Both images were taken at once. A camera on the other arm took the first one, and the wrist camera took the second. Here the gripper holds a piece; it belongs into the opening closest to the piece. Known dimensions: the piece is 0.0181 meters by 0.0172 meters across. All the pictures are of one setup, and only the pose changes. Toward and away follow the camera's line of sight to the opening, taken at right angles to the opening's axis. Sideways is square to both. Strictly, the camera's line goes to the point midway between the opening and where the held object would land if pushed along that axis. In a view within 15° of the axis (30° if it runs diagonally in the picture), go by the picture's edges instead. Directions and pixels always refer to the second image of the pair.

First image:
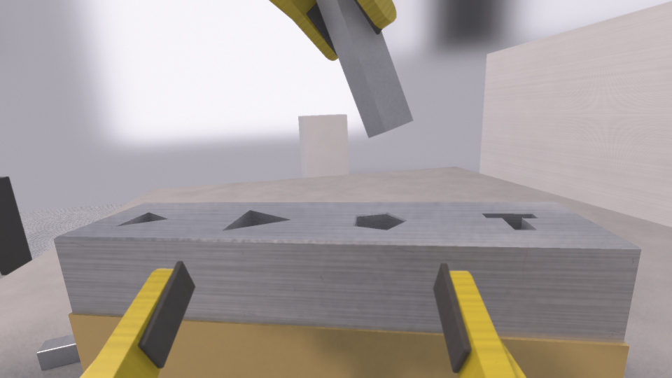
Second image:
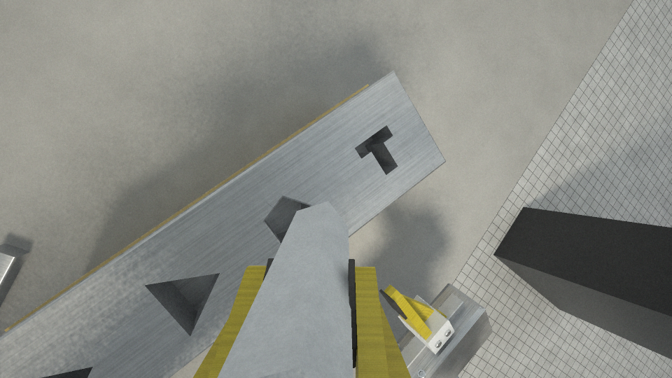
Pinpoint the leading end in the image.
(320, 226)
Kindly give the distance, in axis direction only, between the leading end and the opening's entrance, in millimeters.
36.5

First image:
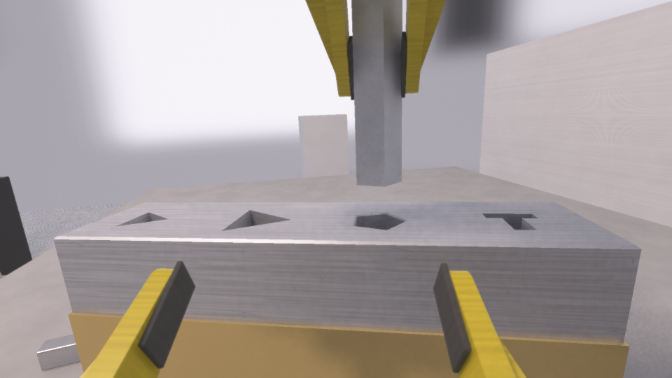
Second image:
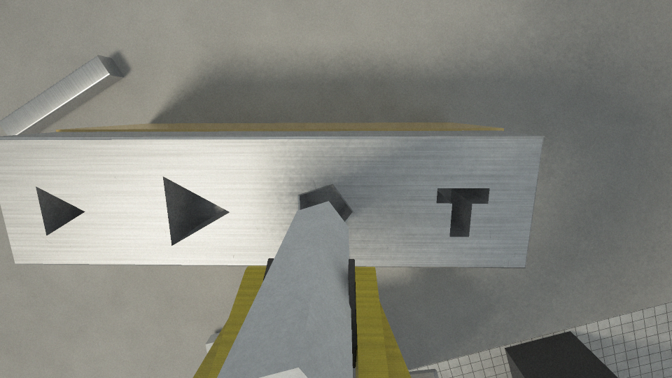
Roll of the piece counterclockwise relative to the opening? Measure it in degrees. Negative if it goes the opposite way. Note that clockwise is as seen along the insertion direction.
0.0
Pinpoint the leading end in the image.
(320, 226)
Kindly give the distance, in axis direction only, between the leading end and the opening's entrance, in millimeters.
16.1

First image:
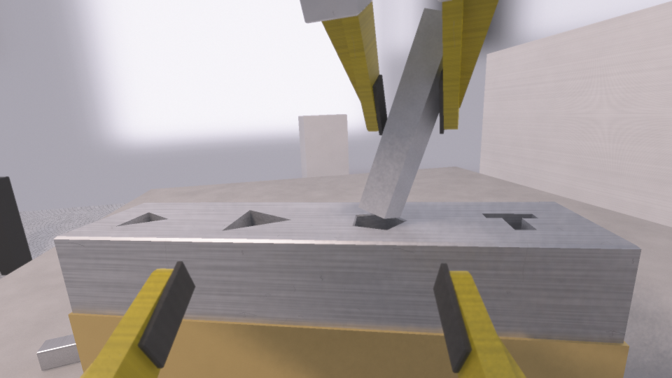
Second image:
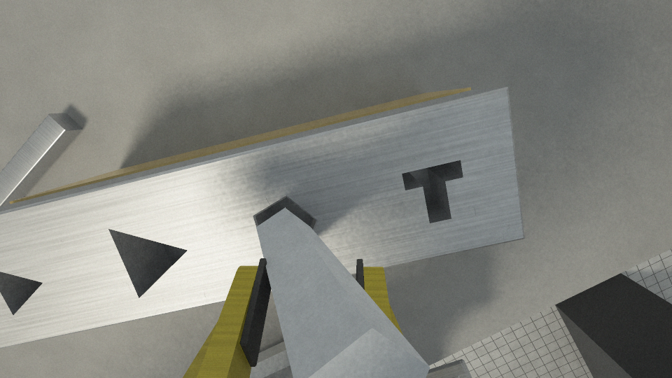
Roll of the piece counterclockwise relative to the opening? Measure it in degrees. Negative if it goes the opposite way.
-0.9
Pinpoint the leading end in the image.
(283, 235)
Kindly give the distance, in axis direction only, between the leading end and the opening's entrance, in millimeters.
4.7
